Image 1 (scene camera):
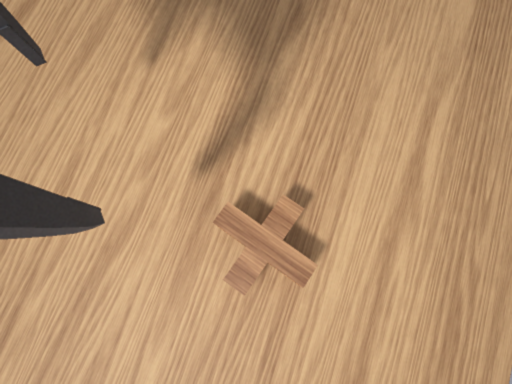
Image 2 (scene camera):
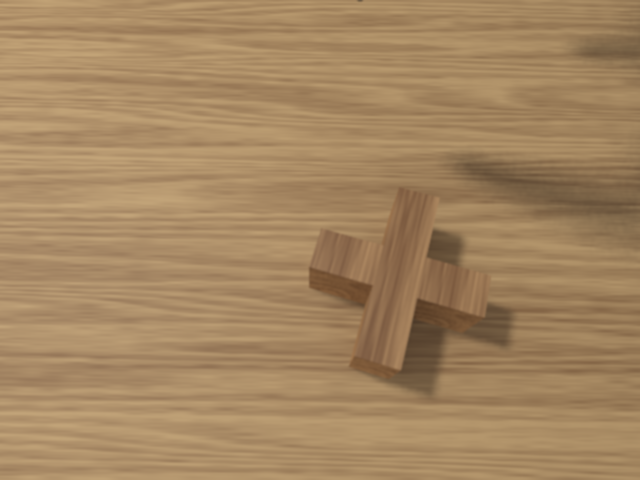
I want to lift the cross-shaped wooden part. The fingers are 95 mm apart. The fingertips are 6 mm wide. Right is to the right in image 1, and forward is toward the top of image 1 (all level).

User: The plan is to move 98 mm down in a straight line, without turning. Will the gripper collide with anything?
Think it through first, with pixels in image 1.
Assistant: Path of the gripper's tip: [67, 133] to [136, 179]
Height above the table: 88 mm to -10 mm
After 89 mm, a finger hits the table at [108, 129].
Answer: Yes
